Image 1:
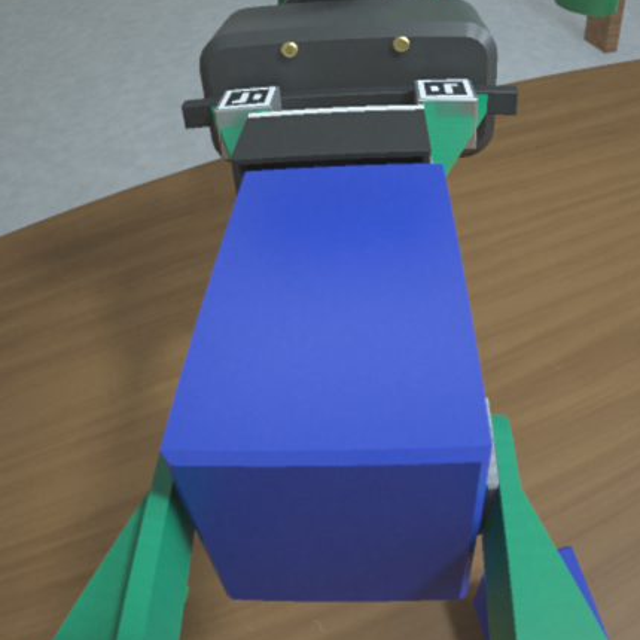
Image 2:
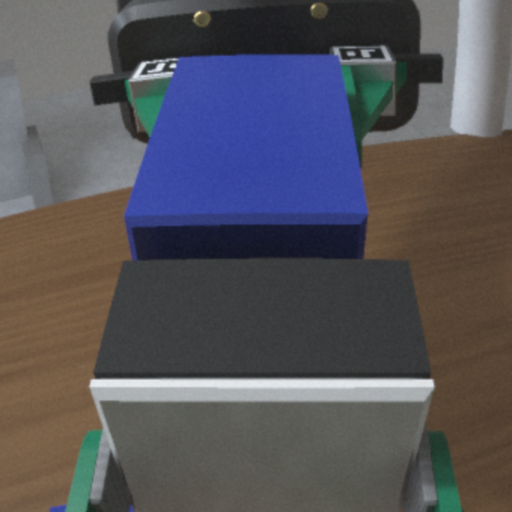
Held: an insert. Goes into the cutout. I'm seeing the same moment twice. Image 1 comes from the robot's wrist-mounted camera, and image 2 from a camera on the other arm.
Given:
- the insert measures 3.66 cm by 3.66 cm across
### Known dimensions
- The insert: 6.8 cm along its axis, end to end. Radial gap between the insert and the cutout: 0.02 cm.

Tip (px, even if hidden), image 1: (349, 244)
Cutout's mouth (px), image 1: (336, 237)
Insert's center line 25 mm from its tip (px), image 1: (345, 325)
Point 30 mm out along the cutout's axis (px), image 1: (328, 329)
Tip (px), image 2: (248, 308)
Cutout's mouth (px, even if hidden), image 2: (267, 355)
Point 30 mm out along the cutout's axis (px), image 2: (270, 241)
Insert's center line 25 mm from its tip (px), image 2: (253, 221)
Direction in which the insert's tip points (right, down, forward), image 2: [0.00, 0.75, -0.66]
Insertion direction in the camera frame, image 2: [0.00, 0.75, -0.66]
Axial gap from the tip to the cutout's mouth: 7.7 mm
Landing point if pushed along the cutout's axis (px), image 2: (247, 342)
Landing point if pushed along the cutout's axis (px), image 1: (350, 224)
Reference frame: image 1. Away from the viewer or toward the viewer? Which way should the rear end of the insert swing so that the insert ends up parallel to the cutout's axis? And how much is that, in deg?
0°
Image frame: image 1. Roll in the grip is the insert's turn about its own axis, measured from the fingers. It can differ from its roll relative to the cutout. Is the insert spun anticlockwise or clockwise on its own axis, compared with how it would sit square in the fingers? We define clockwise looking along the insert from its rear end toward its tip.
Anticlockwise
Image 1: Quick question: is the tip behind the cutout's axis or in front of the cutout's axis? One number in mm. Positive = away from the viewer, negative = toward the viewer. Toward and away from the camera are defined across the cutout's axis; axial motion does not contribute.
-3.4
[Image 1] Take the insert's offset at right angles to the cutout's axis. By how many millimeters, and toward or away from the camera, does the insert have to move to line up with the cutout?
3.4 mm away from the camera.
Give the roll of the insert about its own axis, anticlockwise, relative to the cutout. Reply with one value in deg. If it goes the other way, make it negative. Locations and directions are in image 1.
0
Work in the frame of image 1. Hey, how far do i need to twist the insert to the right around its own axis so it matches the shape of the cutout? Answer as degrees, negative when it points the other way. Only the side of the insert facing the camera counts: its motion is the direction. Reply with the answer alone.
0
